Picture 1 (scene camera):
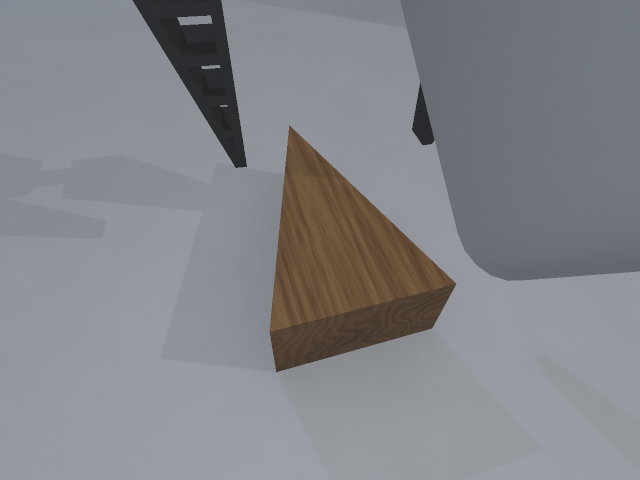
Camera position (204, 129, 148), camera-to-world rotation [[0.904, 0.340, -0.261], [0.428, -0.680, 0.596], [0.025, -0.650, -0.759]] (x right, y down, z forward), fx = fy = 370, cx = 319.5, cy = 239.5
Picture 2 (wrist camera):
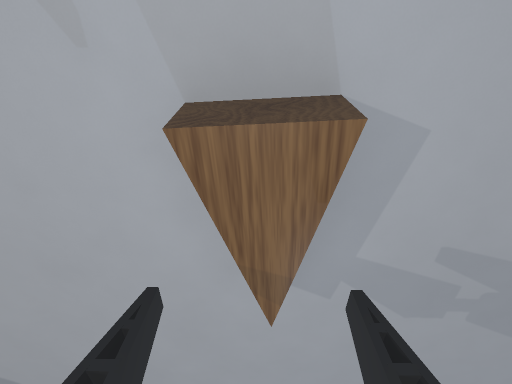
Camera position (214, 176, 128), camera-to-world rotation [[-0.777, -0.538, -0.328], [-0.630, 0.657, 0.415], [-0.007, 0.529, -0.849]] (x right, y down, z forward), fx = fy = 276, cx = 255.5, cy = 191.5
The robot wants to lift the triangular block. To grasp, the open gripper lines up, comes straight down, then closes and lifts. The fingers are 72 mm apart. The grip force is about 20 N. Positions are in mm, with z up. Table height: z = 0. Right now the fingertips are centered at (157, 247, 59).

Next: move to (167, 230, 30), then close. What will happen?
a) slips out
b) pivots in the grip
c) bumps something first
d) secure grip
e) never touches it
d

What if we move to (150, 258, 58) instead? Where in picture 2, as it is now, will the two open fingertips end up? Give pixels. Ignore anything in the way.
(164, 317) and (338, 319)
